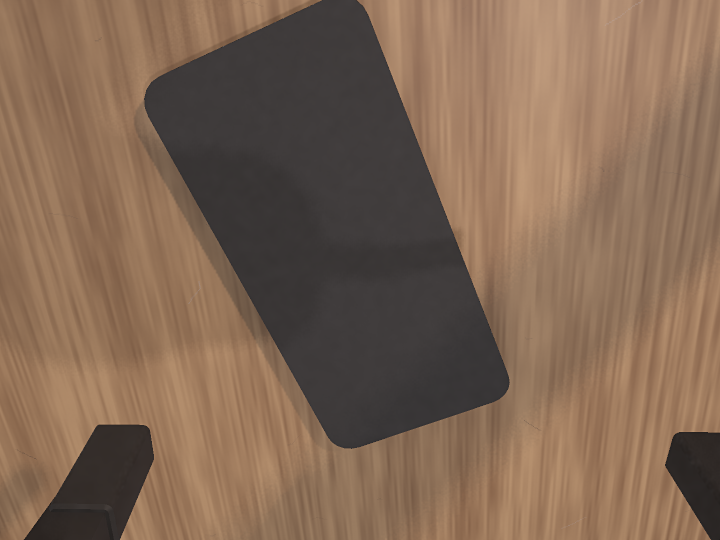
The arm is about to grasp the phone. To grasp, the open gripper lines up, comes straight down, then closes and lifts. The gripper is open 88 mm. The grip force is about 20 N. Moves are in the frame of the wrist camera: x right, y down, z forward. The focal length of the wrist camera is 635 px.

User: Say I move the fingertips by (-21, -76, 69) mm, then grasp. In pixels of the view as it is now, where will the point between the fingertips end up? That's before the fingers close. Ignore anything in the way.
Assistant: (315, 107)

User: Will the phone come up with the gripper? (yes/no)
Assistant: no

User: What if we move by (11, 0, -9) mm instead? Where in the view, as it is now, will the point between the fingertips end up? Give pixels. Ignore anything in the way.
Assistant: (485, 462)

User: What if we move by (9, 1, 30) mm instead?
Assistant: (441, 412)

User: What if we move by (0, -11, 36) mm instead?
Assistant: (398, 354)

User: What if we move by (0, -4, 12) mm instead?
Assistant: (406, 405)

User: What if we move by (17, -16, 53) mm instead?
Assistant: (460, 326)

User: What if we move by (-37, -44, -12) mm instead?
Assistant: (171, 176)

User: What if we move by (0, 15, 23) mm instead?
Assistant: (402, 488)
